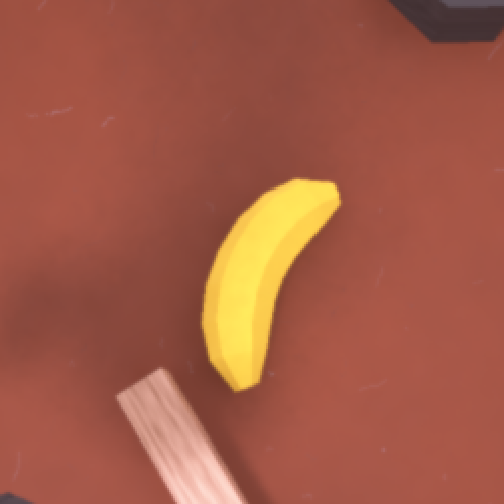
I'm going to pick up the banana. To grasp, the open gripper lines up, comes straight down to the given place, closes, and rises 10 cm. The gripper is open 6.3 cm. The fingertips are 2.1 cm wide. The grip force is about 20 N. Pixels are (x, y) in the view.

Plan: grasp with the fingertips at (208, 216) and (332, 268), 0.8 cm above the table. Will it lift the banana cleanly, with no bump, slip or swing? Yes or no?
Yes
